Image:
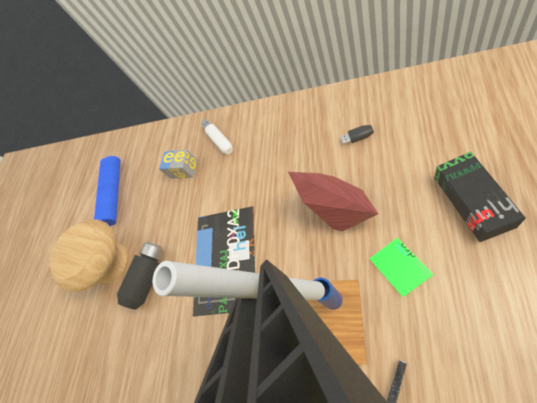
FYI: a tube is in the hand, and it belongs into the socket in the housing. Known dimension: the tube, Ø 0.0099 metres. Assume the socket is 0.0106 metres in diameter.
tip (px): (316, 290)
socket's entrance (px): (320, 288)
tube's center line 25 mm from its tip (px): (295, 288)
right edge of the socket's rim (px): (329, 288)
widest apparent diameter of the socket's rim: 19 px
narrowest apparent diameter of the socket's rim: 18 px
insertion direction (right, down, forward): [0.35, 0.41, 0.84]

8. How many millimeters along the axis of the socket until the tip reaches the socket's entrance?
Unclear from nearly end-on: roughly 0 to 17 mm. A look from the side would help.
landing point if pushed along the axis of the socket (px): (318, 292)

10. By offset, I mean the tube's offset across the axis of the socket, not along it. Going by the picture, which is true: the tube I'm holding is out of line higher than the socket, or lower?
lower

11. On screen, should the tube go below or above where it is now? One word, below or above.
above

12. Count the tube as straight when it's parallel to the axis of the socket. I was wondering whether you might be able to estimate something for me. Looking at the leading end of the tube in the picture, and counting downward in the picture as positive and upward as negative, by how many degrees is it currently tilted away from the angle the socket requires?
-6.9°

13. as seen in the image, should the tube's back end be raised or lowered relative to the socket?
it should be raised.

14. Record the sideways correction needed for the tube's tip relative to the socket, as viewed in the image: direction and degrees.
Left, 12.7°

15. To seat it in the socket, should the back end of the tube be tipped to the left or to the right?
right
